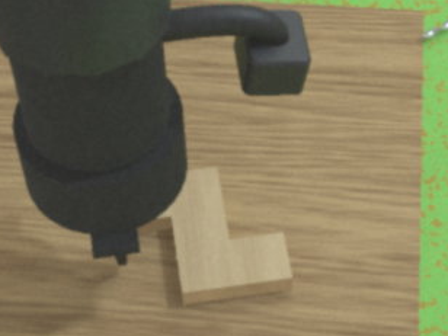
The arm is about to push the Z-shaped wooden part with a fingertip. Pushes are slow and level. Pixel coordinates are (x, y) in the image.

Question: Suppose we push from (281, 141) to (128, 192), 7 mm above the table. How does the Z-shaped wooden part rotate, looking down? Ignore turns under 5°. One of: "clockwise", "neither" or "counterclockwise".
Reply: counterclockwise
